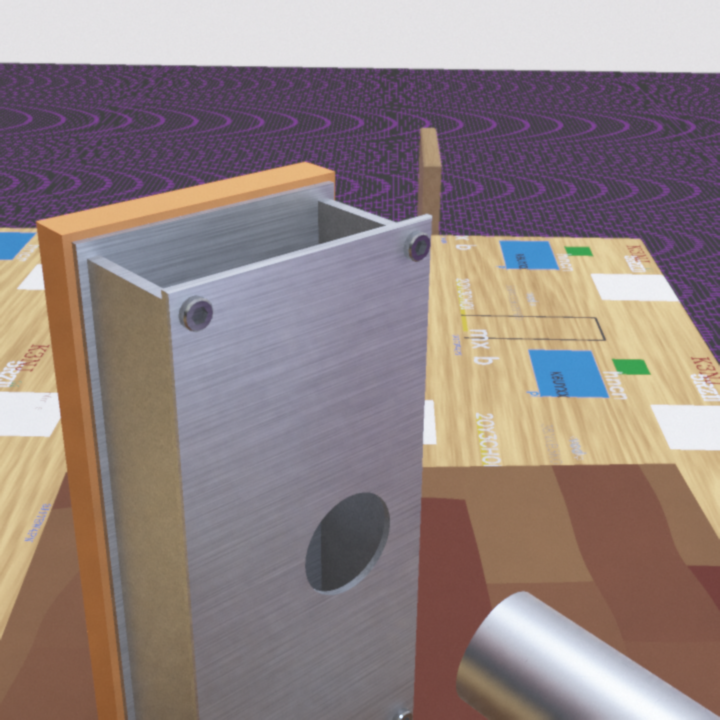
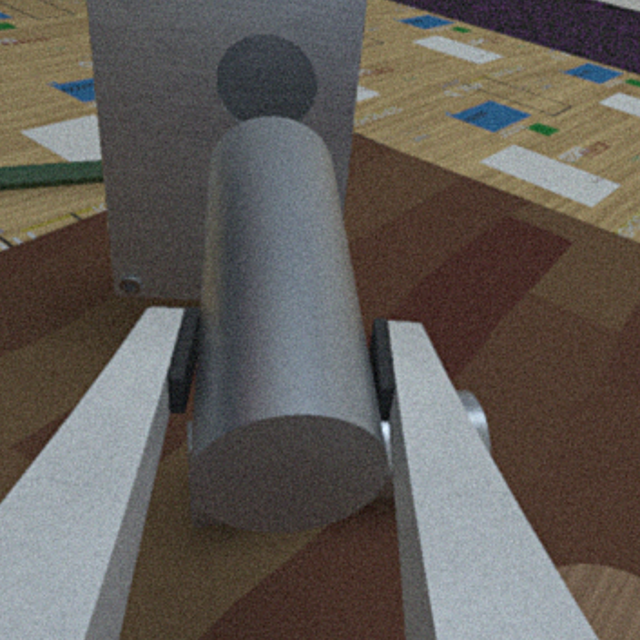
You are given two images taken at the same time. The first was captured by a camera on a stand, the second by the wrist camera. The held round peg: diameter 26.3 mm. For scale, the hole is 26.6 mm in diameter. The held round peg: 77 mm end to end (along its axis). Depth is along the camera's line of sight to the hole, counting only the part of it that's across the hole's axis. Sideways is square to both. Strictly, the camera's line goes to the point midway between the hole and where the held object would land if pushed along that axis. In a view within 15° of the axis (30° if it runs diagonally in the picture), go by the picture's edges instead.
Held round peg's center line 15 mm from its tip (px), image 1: (554, 686)
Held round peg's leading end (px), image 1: (496, 646)

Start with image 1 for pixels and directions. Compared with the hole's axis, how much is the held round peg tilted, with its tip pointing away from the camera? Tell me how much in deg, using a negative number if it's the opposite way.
-7

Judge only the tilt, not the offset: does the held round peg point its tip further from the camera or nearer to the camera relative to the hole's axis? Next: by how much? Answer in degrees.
7° nearer
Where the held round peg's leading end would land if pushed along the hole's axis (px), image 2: (278, 101)
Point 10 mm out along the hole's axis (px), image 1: (377, 563)
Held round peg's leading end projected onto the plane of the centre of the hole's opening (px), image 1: (358, 553)

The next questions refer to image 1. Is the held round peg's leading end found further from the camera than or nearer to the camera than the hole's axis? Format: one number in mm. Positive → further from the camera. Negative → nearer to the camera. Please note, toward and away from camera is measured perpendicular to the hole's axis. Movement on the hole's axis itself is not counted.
5

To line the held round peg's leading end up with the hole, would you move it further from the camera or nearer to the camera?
Nearer
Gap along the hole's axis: 44 mm
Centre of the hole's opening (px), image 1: (348, 544)
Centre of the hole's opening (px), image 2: (266, 85)
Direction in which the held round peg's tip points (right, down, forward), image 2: [-0.15, -0.63, 0.76]
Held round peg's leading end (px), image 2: (272, 171)
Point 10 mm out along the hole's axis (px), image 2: (265, 98)
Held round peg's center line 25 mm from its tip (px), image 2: (276, 241)

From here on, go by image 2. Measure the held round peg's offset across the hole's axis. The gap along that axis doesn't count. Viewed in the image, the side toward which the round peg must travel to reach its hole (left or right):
Left

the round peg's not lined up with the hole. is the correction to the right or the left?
to the left
